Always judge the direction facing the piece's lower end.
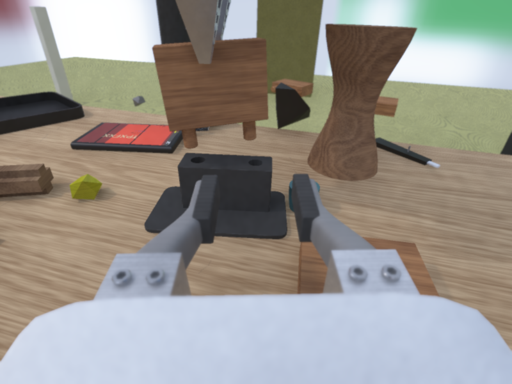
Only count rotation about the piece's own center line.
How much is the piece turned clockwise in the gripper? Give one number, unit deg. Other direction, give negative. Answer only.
17
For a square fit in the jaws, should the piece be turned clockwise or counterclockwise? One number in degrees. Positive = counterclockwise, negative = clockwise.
17
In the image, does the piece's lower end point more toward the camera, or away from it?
Away
